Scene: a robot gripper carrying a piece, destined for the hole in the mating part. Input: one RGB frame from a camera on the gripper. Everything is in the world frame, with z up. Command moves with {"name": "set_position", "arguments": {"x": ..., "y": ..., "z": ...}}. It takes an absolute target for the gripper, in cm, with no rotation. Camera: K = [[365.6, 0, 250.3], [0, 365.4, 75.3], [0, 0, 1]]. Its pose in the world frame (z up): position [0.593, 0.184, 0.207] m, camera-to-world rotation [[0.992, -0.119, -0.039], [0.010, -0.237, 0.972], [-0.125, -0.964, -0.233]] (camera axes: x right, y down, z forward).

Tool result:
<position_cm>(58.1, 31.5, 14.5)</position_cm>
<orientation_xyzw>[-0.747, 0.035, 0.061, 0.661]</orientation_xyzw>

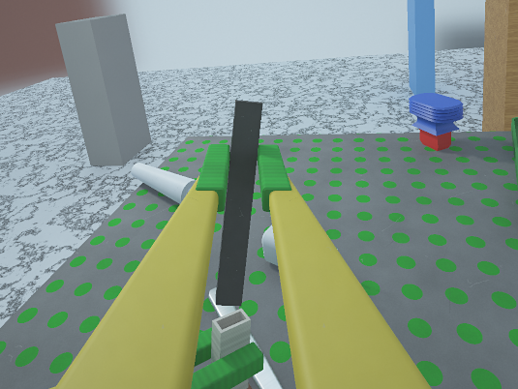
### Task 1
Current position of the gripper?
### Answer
(58.1, 31.5, 14.5)
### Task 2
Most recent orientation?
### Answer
[-0.747, 0.035, 0.061, 0.661]
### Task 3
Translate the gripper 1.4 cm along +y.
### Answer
{"name": "set_position", "arguments": {"x": 58.1, "y": 32.9, "z": 14.5}}
